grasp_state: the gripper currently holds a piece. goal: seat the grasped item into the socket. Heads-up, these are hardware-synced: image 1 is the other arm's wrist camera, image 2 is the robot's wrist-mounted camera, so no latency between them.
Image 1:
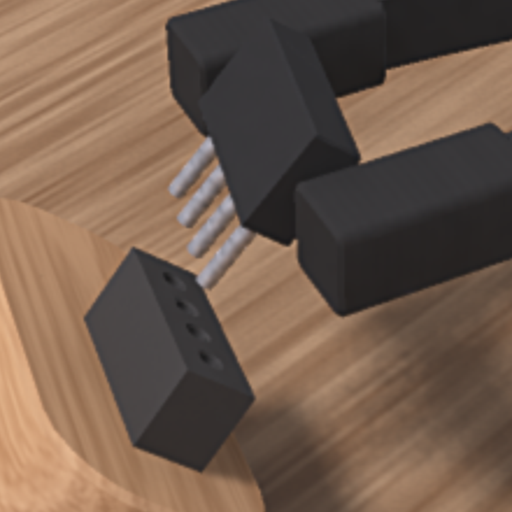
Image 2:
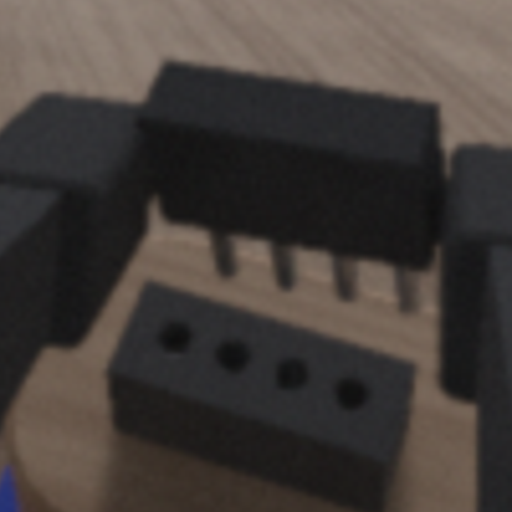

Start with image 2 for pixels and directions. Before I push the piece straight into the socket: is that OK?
No. Swing the piece's rear end 7° to the right and 3° toward the viewer, pivoting on its leading end. Move the piece 4.3 mm to the left and 3.1 mm toward the viewer. Then guide it straight in.
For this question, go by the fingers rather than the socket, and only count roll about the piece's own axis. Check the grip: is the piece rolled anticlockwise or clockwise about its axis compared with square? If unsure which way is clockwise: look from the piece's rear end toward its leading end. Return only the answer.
clockwise
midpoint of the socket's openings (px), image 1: [192, 319]
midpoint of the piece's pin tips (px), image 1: [189, 236]
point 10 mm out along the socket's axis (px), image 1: [244, 246]
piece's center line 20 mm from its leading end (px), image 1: [301, 98]
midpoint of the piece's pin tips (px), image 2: [317, 286]
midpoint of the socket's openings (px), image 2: [262, 366]
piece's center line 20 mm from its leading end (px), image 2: [288, 127]
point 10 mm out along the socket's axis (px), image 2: [262, 301]
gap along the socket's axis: 7.2 mm
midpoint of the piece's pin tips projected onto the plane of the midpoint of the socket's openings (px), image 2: [315, 332]
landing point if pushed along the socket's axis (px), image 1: [152, 289]
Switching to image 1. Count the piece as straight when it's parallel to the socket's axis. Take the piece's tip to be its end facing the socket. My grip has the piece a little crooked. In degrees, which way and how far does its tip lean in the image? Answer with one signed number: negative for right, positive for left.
4°
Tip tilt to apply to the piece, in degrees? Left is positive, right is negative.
-4°
